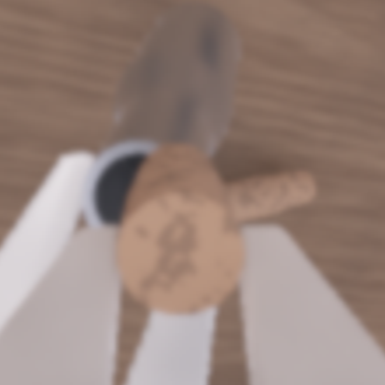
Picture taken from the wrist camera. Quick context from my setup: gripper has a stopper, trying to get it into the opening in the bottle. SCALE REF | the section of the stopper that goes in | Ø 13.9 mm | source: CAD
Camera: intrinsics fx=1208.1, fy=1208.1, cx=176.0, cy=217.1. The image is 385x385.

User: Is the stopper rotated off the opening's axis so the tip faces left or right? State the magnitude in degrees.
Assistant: 3.8 deg left
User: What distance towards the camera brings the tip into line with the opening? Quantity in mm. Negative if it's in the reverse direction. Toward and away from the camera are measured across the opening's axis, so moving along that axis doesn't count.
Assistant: -7
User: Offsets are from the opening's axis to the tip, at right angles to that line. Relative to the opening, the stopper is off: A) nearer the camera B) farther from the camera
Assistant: A
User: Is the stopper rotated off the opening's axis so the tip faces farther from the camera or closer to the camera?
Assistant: Farther
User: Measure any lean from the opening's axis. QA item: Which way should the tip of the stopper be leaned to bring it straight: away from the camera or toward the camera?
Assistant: The tip should be leaned 3.4° toward the camera.
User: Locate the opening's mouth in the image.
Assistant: (140, 199)
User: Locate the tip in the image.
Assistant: (176, 179)
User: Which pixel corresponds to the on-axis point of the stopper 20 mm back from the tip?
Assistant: (178, 215)
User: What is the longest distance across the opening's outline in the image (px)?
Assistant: 95
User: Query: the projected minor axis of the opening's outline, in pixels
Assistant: 90
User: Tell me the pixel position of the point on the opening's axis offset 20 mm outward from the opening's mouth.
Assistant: (126, 239)
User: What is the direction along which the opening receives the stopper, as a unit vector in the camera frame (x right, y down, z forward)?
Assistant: [0.07, -0.30, 0.95]
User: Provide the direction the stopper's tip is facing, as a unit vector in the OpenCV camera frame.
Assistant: [-0.01, -0.26, 0.97]
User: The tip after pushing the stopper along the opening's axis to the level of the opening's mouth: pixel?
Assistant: (181, 162)
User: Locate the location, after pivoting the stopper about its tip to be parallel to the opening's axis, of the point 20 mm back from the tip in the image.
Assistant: (166, 220)
